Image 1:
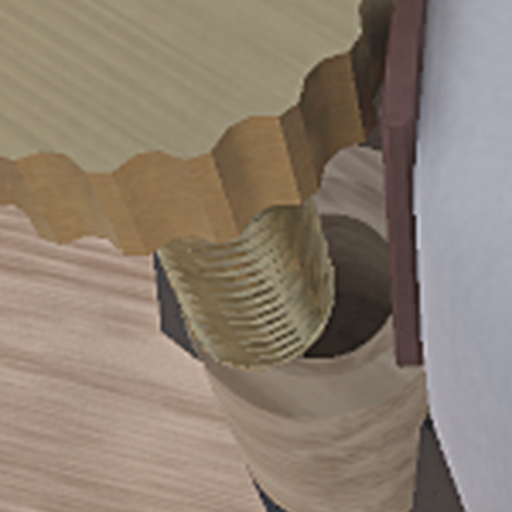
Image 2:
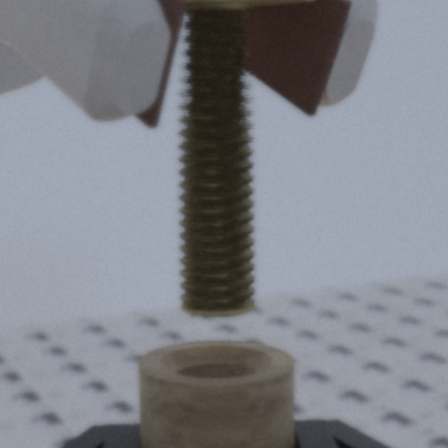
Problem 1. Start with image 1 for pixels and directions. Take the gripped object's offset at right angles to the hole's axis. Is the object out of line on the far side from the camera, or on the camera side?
On the camera side, 1.9 mm.

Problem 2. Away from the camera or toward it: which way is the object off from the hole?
toward

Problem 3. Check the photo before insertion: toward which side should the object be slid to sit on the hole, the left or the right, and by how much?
The right, 3.5 mm

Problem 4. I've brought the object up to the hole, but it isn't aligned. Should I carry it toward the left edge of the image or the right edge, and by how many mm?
The right edge, 3.5 mm

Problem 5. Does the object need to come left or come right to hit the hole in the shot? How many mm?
Right, 3.5 mm
